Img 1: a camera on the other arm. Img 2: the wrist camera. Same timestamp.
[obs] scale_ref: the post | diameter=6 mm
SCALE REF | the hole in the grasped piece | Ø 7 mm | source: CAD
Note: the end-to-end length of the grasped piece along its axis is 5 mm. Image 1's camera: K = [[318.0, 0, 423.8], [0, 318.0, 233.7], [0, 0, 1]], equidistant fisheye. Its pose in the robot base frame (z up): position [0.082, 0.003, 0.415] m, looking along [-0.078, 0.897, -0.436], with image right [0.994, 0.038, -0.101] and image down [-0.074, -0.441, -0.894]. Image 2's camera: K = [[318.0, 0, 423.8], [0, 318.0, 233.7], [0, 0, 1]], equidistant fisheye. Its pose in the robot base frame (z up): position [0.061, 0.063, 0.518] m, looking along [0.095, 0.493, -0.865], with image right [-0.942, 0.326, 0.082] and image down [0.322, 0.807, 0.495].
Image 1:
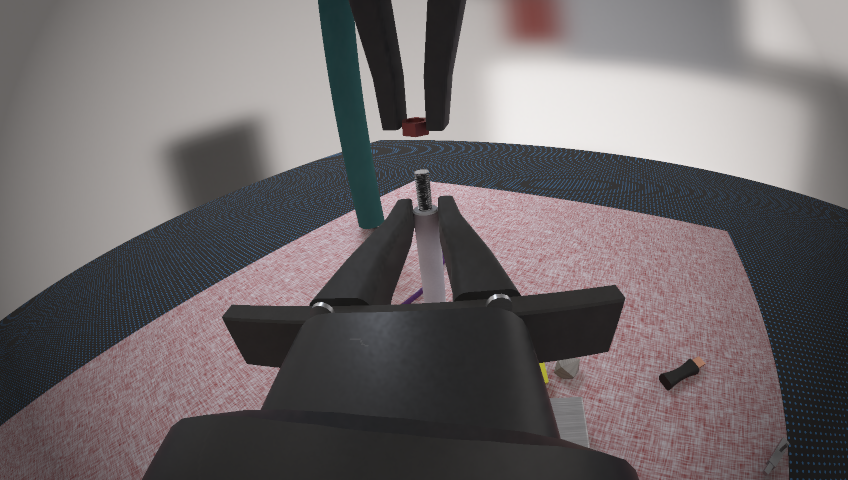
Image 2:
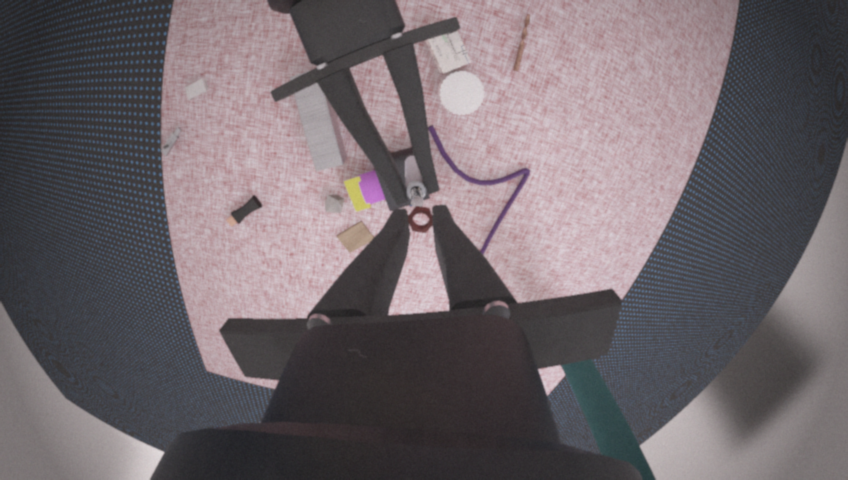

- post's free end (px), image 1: (421, 171)
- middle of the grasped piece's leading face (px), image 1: (416, 133)
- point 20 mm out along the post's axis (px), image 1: (415, 120)
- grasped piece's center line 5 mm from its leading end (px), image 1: (415, 120)
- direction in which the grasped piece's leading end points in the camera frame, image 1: [0.05, 0.83, 0.56]
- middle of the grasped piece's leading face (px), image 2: (421, 217)
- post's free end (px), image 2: (417, 202)
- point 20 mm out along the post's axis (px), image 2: (419, 220)
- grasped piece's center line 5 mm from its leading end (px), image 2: (420, 221)
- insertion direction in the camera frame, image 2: [-0.06, -0.46, 0.88]
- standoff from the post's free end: 14.9 mm
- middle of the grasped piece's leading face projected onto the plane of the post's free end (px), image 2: (419, 203)
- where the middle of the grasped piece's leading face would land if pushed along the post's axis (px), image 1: (420, 170)
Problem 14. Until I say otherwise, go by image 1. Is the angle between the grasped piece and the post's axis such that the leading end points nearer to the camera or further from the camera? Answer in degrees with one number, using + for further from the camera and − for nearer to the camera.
6
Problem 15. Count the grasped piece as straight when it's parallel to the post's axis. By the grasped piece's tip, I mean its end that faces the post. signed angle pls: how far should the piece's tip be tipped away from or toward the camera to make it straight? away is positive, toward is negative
-6°
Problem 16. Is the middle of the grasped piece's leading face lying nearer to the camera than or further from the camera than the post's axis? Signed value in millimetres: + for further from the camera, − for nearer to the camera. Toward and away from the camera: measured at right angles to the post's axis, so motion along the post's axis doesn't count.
1.0
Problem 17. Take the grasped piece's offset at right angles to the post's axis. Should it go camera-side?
Yes.
